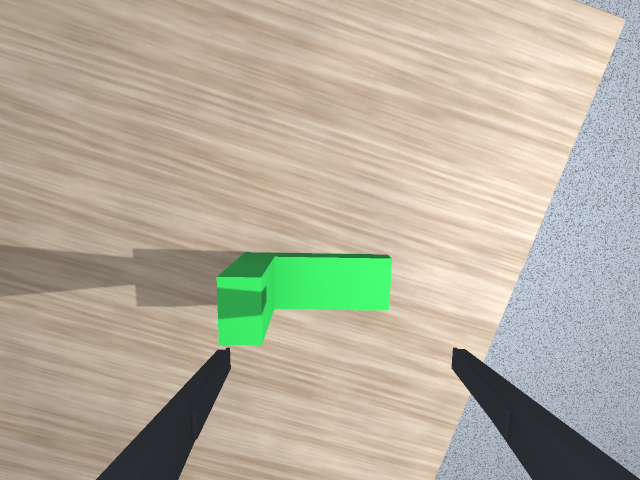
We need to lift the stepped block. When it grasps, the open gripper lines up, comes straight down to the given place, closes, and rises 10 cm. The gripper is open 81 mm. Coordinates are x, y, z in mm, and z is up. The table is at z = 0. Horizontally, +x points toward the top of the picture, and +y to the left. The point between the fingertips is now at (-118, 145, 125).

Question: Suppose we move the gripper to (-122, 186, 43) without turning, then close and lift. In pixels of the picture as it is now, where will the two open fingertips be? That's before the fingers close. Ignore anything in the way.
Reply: (200, 295) and (330, 295)

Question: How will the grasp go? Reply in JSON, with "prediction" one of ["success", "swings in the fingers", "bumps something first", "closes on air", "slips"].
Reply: {"prediction": "success"}
